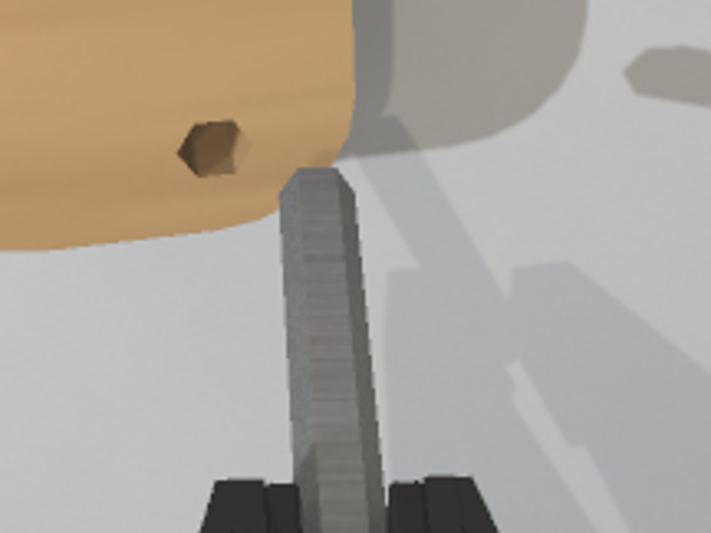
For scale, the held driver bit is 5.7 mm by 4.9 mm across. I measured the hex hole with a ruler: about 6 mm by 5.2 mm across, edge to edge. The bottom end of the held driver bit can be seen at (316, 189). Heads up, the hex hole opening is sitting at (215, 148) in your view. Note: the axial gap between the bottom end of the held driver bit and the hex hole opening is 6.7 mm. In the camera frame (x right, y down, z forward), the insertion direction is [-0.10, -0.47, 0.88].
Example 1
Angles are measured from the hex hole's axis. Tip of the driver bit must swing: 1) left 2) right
1
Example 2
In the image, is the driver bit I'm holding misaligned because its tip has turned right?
Yes
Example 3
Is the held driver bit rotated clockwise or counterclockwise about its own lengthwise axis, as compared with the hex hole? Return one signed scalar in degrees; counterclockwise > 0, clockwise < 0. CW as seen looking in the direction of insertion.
-2.3
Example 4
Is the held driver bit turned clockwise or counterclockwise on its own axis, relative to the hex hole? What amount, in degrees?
2.3° clockwise
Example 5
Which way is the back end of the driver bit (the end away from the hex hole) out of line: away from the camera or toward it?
Away from the camera
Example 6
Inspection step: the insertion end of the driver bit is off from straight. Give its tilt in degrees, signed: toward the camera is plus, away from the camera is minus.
4.0°
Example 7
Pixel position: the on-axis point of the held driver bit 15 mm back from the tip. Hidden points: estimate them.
(328, 343)
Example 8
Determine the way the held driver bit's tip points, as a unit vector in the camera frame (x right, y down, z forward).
[0.00, -0.55, 0.84]
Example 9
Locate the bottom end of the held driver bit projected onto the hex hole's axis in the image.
(225, 203)
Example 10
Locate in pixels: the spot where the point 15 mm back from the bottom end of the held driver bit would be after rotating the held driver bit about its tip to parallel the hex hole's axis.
(351, 328)
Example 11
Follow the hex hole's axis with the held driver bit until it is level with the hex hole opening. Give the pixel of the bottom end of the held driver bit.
(302, 135)
